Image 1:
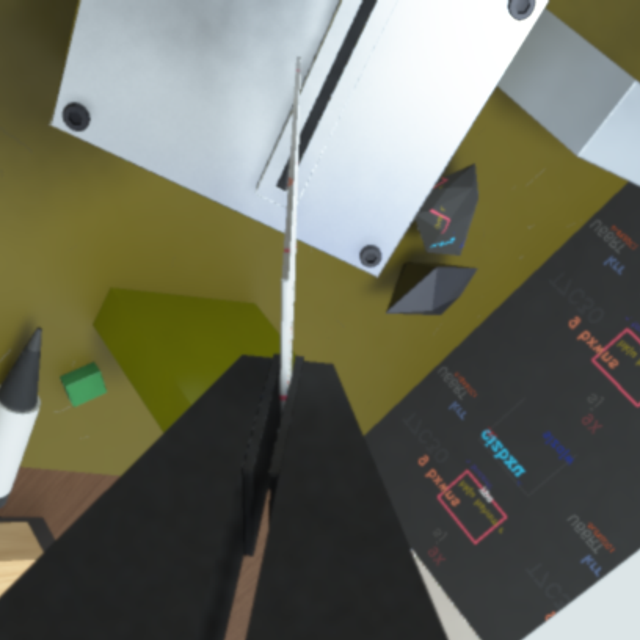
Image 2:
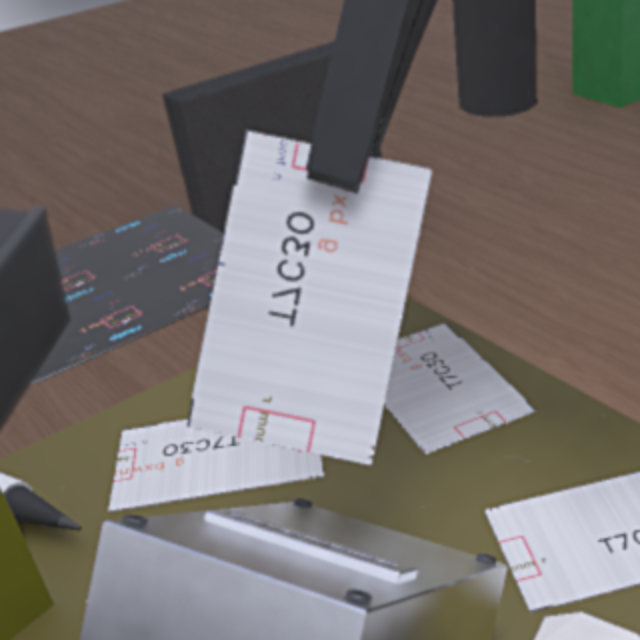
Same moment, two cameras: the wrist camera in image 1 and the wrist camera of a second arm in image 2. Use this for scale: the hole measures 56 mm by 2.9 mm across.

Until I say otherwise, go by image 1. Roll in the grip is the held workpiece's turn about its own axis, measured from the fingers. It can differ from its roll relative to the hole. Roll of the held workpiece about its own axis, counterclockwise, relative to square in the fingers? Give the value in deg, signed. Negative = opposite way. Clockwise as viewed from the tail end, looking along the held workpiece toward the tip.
-0.3
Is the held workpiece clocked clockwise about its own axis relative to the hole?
no
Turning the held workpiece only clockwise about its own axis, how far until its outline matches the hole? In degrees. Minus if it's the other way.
+23.7
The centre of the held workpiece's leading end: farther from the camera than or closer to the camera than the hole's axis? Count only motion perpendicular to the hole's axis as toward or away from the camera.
farther
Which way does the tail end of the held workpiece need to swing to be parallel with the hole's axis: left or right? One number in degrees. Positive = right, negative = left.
+1.0
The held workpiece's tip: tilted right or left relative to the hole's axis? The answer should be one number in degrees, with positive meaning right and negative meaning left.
+1.0
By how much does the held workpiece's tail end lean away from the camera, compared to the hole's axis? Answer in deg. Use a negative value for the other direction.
+0.4
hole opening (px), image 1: (329, 86)
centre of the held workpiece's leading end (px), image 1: (295, 186)
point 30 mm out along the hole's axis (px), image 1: (333, 134)
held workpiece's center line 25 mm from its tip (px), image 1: (292, 240)
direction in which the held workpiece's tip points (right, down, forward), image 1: [-0.03, -0.71, 0.70]
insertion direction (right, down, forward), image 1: [-0.04, -0.71, 0.70]
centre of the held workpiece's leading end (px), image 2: (279, 445)
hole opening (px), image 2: (308, 538)
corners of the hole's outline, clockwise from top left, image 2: (225, 513), (231, 512), (398, 565), (393, 567)
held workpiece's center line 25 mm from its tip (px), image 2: (296, 360)
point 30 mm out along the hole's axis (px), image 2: (330, 434)
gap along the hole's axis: 22.9 mm
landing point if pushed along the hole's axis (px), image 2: (263, 523)
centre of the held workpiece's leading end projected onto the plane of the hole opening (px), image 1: (295, 147)
